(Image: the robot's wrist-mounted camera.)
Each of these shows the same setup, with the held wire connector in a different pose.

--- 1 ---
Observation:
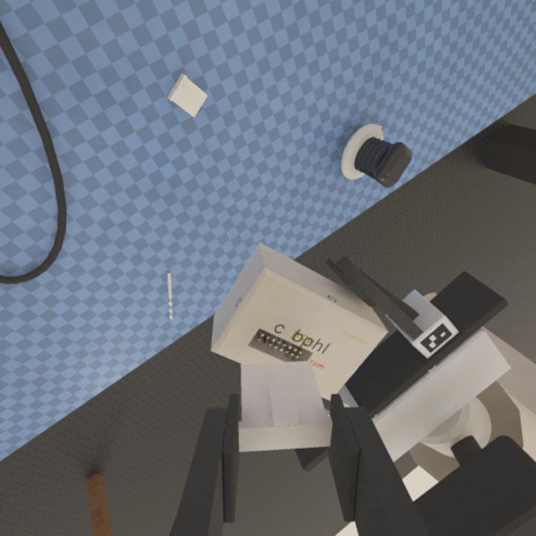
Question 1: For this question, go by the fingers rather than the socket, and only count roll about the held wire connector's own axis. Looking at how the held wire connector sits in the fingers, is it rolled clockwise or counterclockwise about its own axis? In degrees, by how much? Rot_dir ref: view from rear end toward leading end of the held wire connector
0.0 degrees

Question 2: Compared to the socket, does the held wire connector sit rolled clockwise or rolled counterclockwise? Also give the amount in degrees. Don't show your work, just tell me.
30.6 degrees counterclockwise
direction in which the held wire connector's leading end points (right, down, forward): [-0.08, -0.40, 0.91]
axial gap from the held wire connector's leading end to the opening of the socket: 11 mm

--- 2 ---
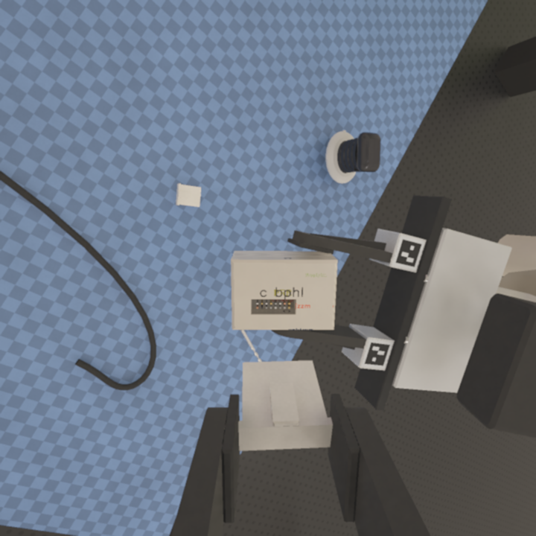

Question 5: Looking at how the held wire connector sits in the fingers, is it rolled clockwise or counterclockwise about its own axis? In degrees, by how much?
0.3 degrees clockwise

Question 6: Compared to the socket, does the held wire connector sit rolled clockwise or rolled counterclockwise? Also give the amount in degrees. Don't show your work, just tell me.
0.0 degrees
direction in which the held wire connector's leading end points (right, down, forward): [-0.06, -0.42, 0.91]
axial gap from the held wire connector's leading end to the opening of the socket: 57 mm
